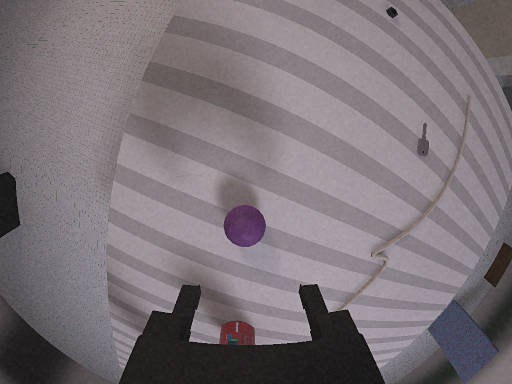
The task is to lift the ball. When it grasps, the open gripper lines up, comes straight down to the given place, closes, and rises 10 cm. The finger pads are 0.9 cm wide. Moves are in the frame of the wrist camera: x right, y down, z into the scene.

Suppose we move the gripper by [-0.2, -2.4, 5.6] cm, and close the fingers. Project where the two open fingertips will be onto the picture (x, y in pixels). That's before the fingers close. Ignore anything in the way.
[211, 242] and [287, 241]

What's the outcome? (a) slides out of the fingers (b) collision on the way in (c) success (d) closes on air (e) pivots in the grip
a
